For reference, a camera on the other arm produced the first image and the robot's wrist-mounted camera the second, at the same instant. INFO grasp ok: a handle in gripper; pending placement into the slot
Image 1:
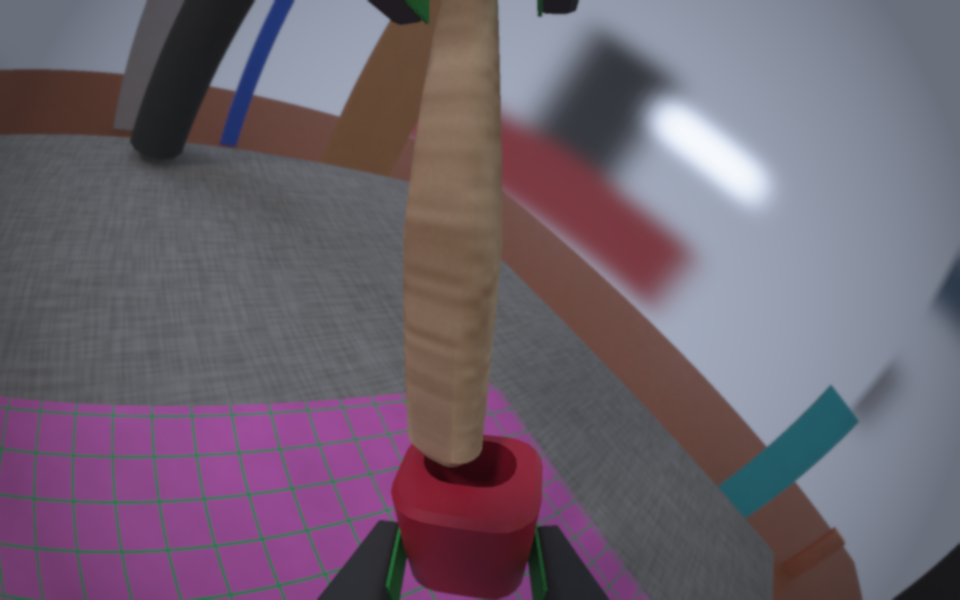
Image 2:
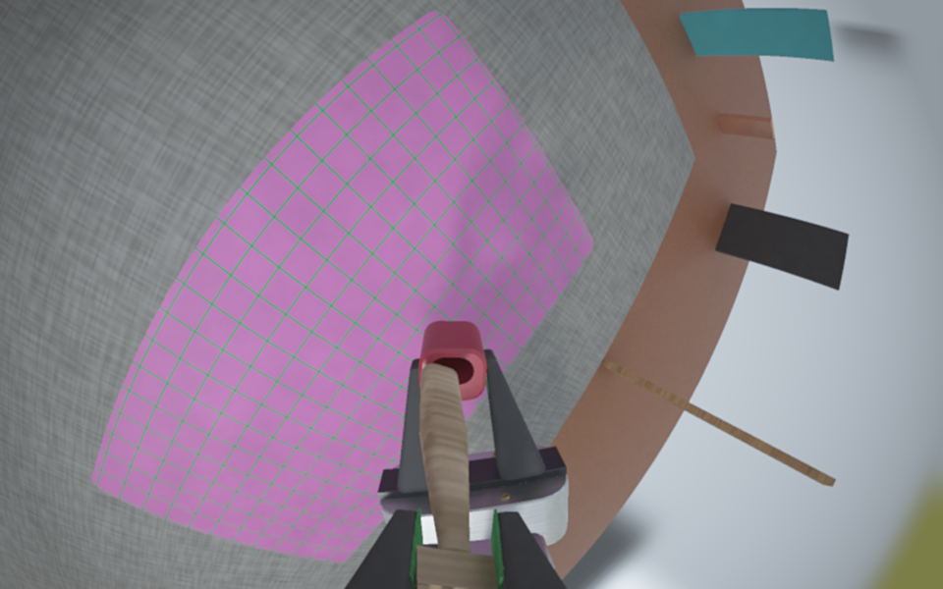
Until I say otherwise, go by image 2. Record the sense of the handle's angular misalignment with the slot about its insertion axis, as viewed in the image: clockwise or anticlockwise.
clockwise
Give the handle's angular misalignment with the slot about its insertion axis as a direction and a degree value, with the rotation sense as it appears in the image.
clockwise 20 deg
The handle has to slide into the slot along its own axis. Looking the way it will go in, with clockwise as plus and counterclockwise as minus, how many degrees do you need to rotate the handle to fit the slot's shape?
-20°
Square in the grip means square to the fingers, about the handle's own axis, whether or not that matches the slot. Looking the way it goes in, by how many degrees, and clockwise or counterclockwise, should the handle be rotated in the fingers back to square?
It should be rotated 20° counterclockwise back to square.
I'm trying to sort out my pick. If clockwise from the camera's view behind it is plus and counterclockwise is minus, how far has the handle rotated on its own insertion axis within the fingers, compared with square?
20°
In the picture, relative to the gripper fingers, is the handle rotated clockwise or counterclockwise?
It's rotated clockwise.
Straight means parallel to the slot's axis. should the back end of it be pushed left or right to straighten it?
left
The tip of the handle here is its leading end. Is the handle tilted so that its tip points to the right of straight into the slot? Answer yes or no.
no
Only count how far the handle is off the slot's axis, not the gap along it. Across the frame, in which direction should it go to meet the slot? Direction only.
right
